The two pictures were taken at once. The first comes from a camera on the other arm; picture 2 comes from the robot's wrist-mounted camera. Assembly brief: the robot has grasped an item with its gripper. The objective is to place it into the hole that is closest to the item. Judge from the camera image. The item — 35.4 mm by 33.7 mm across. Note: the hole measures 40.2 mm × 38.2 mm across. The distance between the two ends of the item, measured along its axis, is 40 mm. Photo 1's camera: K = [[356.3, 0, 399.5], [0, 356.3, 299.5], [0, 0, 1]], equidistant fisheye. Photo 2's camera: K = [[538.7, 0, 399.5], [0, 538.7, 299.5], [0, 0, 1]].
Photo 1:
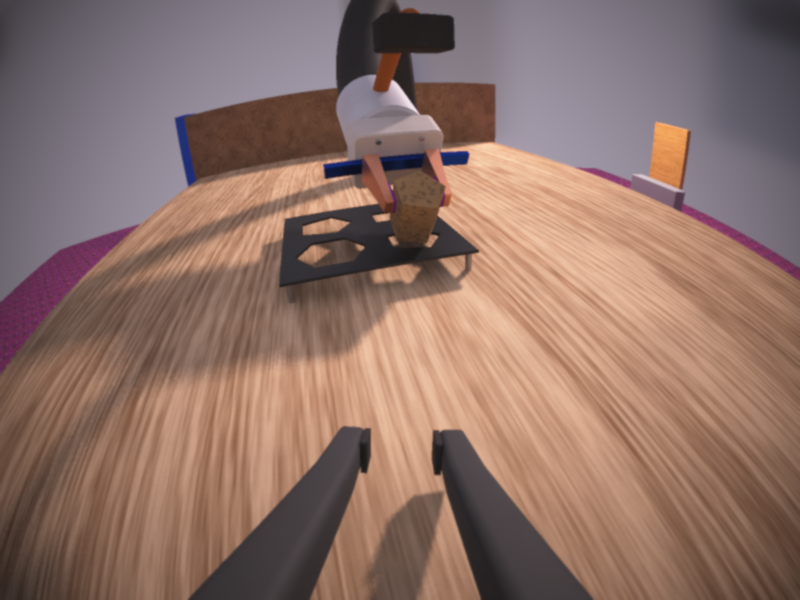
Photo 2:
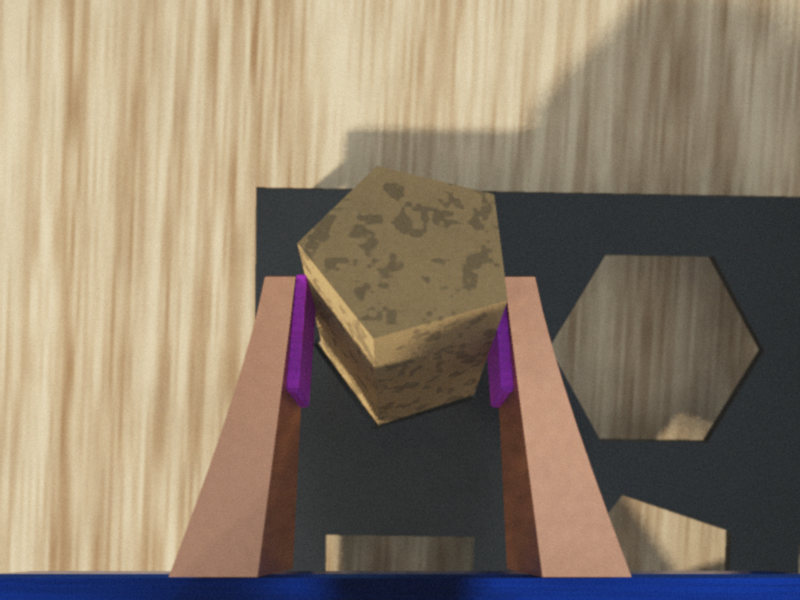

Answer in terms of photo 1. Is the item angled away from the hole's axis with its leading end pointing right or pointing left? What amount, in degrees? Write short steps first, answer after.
Leading end at (412, 225)
30 mm back along its center line: (417, 199)
If it were straight, that would be at (410, 187)
The difference has a component of 6.5 px right
At about 1.43 px/mm, that's 6.5 / 1.43 = 4.5 mm
Its tail end leans asin(4.5 / 30) = 9° that way, so its leading end points left
Answer: left, 9°

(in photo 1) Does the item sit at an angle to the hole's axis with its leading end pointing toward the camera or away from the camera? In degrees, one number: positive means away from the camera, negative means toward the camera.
32

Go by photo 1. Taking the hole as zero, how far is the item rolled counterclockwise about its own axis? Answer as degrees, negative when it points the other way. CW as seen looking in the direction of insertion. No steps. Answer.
1
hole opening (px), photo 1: (413, 237)
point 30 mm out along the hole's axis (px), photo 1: (411, 200)
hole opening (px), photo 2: (403, 345)
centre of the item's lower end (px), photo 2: (404, 349)
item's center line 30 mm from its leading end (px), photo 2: (408, 276)
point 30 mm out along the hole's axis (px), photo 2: (405, 362)
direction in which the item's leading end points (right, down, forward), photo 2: [-0.01, 0.52, 0.85]
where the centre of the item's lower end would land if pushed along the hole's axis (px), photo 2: (404, 344)
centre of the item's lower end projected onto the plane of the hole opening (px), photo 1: (412, 237)
